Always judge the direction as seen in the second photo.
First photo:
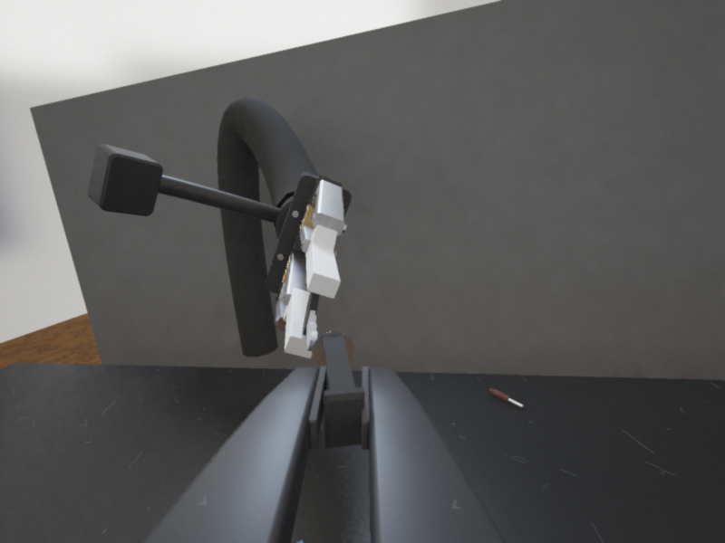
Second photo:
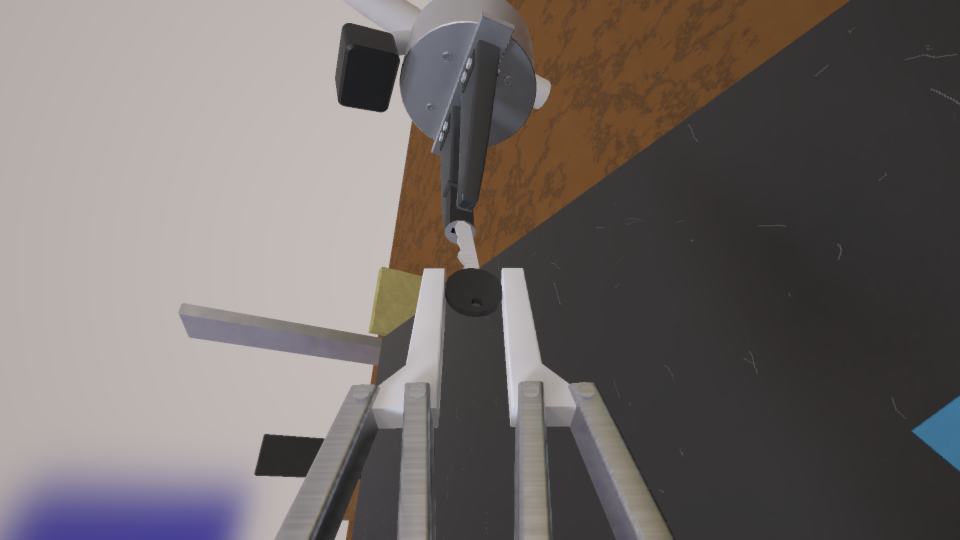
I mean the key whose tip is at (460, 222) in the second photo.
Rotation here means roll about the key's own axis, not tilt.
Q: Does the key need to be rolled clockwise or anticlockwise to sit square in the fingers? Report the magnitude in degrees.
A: Anticlockwise, 7°
